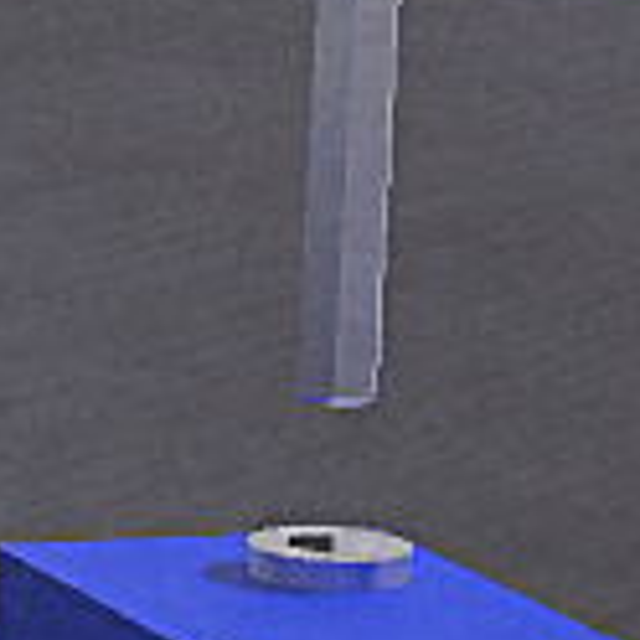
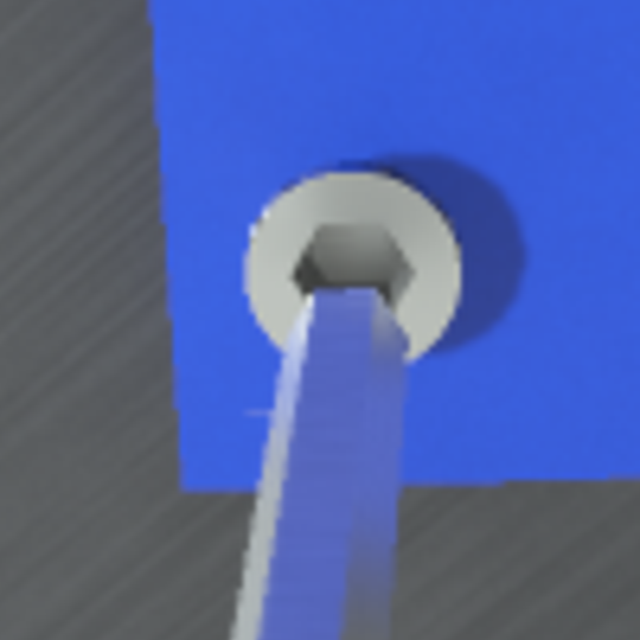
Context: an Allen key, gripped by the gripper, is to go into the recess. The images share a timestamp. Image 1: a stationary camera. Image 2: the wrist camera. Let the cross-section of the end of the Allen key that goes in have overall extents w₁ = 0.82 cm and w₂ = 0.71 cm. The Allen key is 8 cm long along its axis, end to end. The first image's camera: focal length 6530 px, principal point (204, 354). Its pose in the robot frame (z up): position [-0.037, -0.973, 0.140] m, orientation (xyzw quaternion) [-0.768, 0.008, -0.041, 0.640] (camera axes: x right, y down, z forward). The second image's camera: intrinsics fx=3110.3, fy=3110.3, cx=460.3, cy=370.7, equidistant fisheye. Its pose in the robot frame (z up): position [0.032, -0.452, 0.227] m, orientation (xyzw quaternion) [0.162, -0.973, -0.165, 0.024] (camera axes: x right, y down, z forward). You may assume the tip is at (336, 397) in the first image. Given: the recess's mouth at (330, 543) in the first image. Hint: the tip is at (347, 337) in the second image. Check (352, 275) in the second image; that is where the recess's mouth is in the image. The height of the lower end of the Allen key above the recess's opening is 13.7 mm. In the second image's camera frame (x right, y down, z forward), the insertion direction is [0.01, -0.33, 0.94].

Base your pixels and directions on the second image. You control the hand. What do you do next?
It's lined up and straight, so guide it straight in.
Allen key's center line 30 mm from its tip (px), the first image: (354, 74)
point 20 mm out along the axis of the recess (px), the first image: (342, 330)
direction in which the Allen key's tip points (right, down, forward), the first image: [-0.05, 0.98, 0.18]
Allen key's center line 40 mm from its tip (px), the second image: (319, 568)
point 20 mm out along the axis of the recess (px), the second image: (340, 366)
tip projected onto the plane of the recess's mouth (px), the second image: (355, 276)
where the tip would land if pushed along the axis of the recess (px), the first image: (327, 543)
